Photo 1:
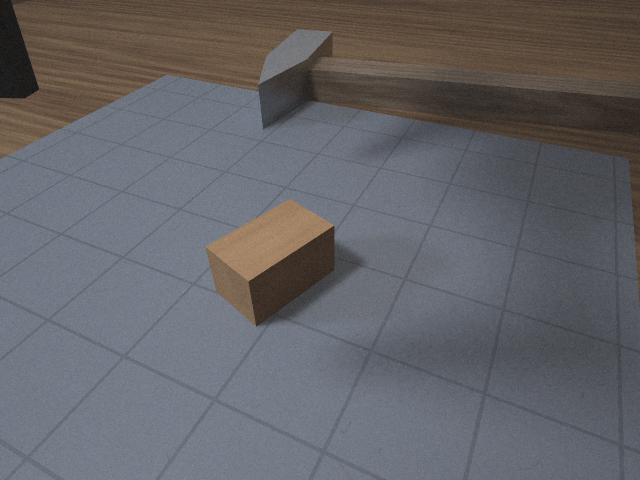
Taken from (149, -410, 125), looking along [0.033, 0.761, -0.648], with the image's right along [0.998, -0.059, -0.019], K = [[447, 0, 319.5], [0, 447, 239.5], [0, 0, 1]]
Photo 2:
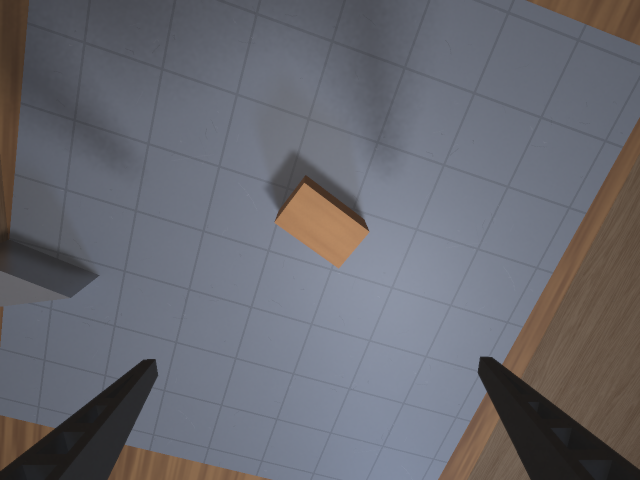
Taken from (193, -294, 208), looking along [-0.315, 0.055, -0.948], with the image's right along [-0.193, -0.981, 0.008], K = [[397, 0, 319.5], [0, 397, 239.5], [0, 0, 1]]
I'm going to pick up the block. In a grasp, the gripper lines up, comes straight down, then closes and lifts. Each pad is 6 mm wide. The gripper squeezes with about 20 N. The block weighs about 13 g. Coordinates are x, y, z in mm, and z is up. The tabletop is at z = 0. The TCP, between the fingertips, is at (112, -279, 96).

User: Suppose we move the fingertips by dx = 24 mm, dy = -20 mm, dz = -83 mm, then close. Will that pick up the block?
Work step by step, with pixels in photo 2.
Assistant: Open fingertips: (241, 219) and (452, 217)
Their height above the table: 13 mm
Way in: clear.
The fingers overlap it by 10 mm from their tips.
Width at the pads: 44 mm
Once gripped, the pads press on it about 10° from head-on.
Weight: about 13 g
Center of mass: (321, 220), 3 mm horizontally from the middle of where it's gripped
The pads can hold that.
Answer: Yes.

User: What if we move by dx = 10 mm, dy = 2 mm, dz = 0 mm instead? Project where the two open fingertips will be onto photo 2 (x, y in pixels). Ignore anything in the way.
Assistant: (140, 343) and (469, 341)

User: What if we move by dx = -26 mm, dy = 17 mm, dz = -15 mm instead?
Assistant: (150, 406) and (424, 404)

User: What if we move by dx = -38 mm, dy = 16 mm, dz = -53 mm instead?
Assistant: (191, 369) and (409, 368)

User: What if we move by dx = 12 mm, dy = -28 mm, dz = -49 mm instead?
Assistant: (252, 263) and (497, 262)

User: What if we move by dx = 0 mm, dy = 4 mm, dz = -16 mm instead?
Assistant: (163, 342) and (452, 340)
